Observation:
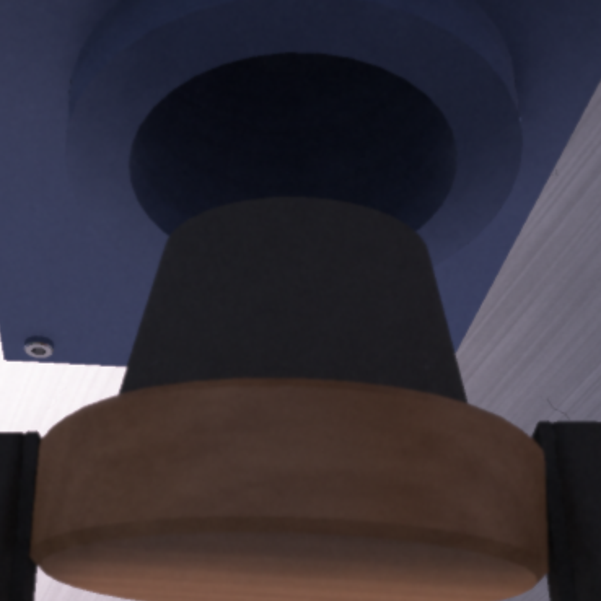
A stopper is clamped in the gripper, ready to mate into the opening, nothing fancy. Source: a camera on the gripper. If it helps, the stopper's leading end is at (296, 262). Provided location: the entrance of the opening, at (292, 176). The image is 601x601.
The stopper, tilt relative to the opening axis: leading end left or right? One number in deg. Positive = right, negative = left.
3
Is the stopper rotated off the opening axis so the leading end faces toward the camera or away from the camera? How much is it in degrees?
toward, 10°
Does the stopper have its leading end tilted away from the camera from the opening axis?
no
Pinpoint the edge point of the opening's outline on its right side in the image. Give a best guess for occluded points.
(456, 171)
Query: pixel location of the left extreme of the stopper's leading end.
(164, 260)
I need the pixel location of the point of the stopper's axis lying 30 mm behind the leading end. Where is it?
(288, 556)
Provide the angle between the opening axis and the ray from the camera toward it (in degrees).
50°
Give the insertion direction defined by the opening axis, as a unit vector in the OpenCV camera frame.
[-0.01, -0.90, 0.43]
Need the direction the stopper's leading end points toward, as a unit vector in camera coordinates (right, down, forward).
[0.03, -0.96, 0.26]
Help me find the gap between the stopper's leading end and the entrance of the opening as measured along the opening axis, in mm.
11.0 mm
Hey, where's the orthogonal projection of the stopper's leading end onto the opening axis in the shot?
(294, 262)
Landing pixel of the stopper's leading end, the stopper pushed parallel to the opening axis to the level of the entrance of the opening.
(293, 175)
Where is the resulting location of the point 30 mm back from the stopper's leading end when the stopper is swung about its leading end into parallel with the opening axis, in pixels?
(303, 540)
